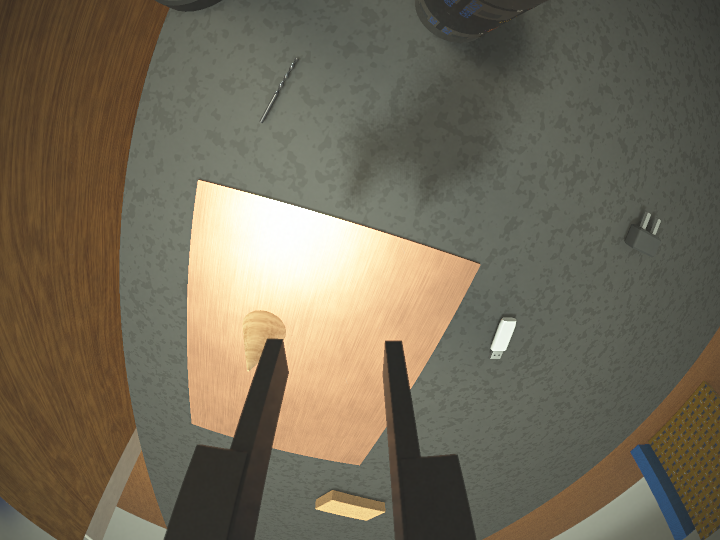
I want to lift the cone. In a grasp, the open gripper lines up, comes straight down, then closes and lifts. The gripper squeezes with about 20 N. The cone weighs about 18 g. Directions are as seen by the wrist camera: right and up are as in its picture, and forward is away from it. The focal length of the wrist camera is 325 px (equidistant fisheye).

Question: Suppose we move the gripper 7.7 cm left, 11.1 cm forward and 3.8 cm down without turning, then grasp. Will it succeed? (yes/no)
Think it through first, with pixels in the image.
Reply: Open fingertips: (228, 360) and (277, 363)
Their height above the table: 5.0 cm
Way in: clear.
The fingers overlap it by 0.7 cm from their tips.
Width at the pads: 0.5 cm
Once gripped, the pads press on it about 20° from head-on.
Weight: about 18 g
Center of mass: (260, 338), 0.0 cm horizontally from the middle of where it's gripped
The pads can hold that.
Answer: yes

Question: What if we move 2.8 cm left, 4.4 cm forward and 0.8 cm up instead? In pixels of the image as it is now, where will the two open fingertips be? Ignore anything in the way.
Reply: (256, 320) and (328, 322)

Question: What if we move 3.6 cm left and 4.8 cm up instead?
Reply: (211, 247) and (301, 247)

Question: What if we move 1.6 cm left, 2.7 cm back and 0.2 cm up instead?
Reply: (230, 365) and (344, 371)

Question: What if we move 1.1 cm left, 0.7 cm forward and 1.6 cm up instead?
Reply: (265, 316) and (358, 318)
